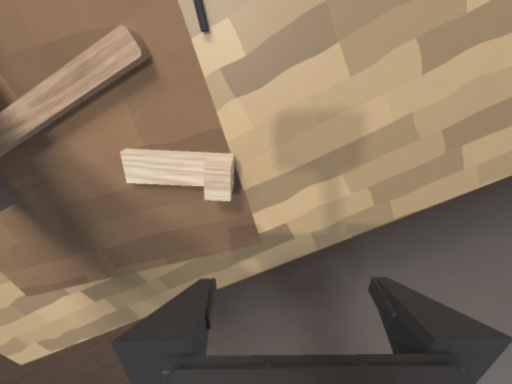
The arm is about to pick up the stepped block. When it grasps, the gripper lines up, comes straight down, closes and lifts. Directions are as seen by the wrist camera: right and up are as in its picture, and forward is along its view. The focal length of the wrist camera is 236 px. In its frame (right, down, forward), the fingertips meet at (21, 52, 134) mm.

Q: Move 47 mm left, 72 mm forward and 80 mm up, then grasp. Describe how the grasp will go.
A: It's held firmly, and lifts cleanly.

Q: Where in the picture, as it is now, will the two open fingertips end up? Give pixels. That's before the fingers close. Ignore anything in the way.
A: (176, 160) and (276, 159)
